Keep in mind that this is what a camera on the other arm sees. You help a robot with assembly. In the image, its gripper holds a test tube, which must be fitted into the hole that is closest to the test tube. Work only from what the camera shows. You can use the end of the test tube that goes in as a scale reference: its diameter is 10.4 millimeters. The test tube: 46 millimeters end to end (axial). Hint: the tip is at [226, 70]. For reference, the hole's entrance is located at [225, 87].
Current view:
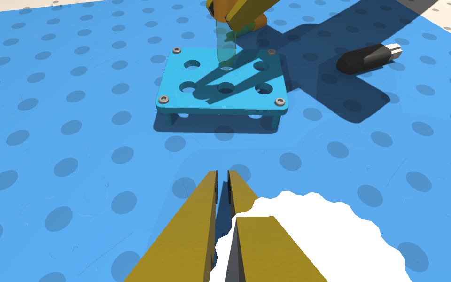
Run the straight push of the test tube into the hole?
Yes. It's lined up and straight, so slide it straight in.
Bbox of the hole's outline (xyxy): [216, 82, 234, 93]
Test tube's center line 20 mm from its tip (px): [226, 38]
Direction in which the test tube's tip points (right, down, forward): [0.00, 0.63, 0.78]
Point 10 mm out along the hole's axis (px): [225, 74]
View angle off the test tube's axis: 55°
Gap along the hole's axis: 13 mm
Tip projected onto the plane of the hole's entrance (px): [225, 87]
